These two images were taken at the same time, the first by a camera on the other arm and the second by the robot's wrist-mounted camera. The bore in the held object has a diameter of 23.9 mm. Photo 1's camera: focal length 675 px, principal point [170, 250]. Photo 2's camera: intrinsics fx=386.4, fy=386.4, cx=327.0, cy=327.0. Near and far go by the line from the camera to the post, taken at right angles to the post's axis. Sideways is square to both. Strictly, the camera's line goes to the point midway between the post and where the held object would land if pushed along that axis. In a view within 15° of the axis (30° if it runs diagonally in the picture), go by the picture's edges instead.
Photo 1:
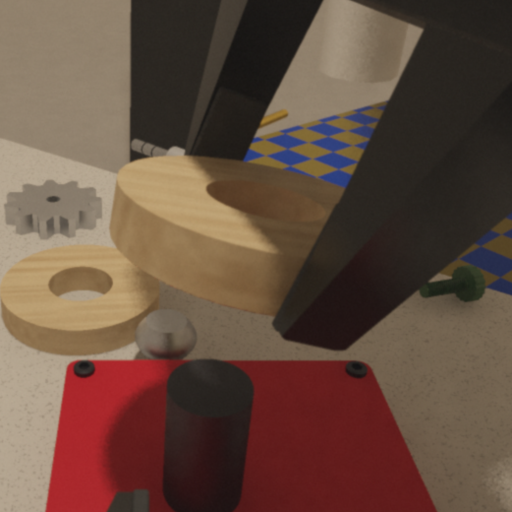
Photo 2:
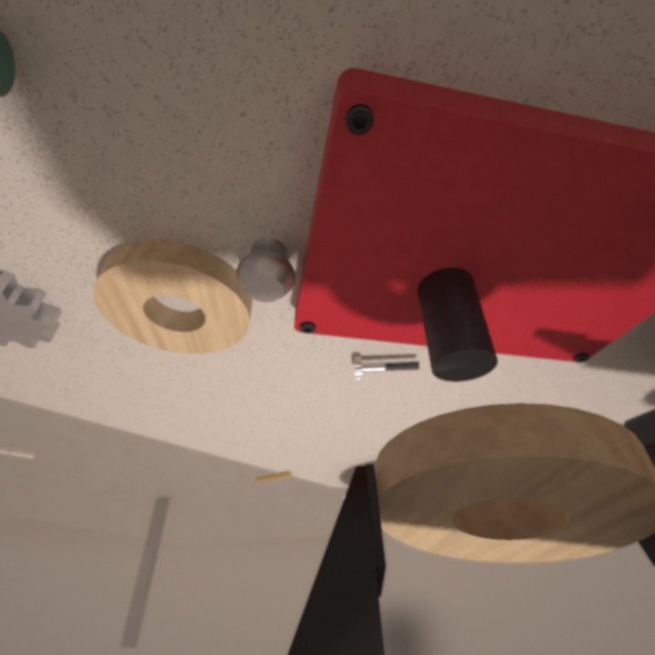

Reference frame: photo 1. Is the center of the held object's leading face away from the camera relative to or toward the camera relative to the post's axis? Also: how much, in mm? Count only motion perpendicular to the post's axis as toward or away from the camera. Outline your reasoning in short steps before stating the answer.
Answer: Photo 1: leading end at [253, 250], post at [210, 386]
Photo 2: leading end at [497, 473], post at [464, 366]
Let g be the gap along the axis, d the offset away from photo 1's camera, and s the offset to the right in photo 1
s ≈ 6.3 mm
In photo 1 it looks 27.7 mm out along the axis: 0.76 g + 0.65 d - 0.02 s = 27.7
In photo 2 it looks 26.4 mm out along the axis: 0.88 g - 0.32 d - 0.35 s = 26.4
Solving: g = 33.7 mm, d = 3.4 mm
=> 3.4 mm away
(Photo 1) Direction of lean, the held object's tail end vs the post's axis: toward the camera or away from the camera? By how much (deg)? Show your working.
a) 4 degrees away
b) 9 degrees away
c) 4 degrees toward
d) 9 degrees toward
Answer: Leading end at [253, 250]
10 mm back along its center line: [264, 203]
If it were straight, that would be at [258, 205]
The difference has a component of 3.3 px away from the camera
At about 2.18 px/mm, that's 3.3 / 2.18 = 1.5 mm
Its tail end leans asin(1.5 / 10) = 9° that way, so its leading end points toward the camera
=> b
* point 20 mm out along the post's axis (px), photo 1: [216, 312]
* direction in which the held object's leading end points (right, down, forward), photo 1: [-0.17, 0.92, 0.36]
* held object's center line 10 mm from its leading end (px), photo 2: [507, 517]
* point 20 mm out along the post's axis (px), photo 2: [479, 429]
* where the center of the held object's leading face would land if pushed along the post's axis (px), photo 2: [467, 354]
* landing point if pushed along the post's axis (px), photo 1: [239, 379]
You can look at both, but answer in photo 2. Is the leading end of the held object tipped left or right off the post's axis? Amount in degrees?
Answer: 2 degrees right
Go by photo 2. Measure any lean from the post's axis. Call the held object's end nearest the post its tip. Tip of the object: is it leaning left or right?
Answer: Right.
